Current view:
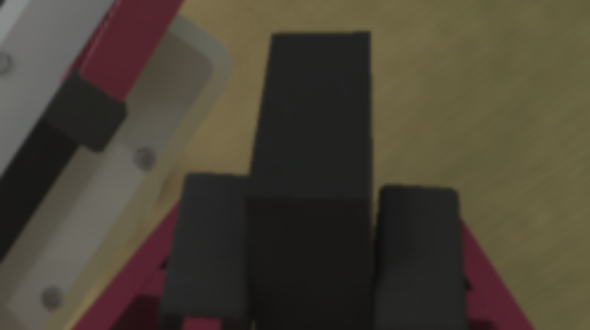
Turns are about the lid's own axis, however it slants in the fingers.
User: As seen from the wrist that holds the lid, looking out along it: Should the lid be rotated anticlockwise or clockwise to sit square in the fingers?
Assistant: Clockwise

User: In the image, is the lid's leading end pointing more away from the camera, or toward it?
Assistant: Away

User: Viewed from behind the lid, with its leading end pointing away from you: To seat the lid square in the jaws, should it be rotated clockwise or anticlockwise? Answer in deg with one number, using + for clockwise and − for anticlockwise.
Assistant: 4

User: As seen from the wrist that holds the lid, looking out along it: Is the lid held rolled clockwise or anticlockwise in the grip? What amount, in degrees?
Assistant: Anticlockwise, 4°
